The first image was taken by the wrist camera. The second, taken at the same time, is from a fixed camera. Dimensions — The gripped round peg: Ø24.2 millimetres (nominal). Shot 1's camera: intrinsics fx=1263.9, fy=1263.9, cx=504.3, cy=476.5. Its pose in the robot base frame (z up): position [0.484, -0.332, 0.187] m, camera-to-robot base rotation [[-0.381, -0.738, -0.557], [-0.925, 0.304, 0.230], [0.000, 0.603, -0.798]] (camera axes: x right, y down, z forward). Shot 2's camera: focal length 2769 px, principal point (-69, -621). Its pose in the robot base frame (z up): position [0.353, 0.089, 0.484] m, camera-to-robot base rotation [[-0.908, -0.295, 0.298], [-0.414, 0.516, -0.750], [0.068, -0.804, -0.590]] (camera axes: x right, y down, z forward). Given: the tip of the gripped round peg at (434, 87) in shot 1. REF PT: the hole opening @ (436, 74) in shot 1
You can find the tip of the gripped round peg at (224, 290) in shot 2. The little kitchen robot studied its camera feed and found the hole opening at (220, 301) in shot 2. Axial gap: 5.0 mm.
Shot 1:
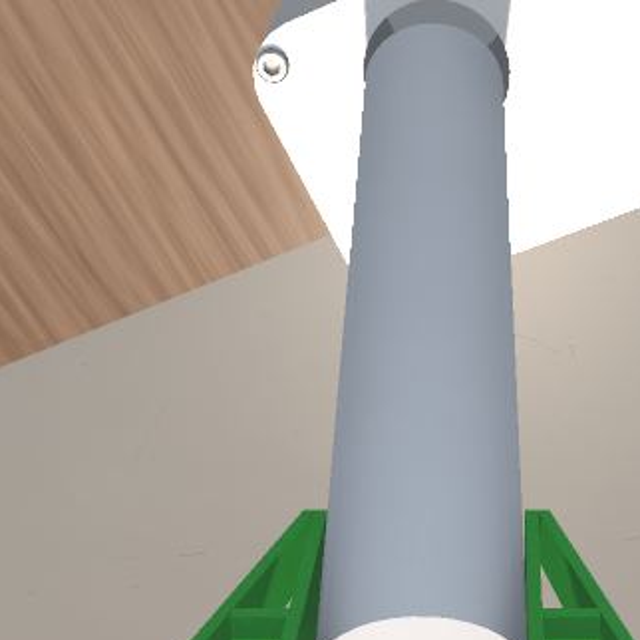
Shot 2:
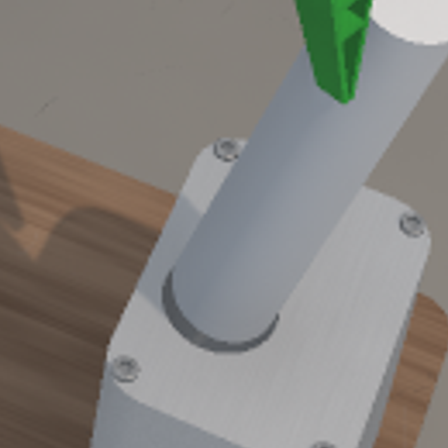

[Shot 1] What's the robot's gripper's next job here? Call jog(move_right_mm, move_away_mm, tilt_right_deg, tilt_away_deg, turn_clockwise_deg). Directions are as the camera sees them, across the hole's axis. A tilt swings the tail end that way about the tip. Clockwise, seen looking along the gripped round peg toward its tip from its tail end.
jog(0.2, -0.5, -3, -12, 0)
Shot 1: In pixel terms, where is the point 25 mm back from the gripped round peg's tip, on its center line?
(432, 172)
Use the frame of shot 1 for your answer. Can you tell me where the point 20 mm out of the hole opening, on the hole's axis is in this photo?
(431, 116)
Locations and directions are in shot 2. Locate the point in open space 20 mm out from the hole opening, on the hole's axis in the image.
(232, 245)
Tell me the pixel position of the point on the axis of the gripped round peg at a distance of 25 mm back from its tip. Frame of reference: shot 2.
(259, 234)
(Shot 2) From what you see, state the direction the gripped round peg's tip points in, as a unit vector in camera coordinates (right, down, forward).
[-0.23, 0.70, 0.68]
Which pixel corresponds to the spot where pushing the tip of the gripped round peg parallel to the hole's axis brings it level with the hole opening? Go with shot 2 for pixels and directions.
(221, 304)
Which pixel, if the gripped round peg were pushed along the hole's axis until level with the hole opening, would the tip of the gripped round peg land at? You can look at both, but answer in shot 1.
(435, 77)
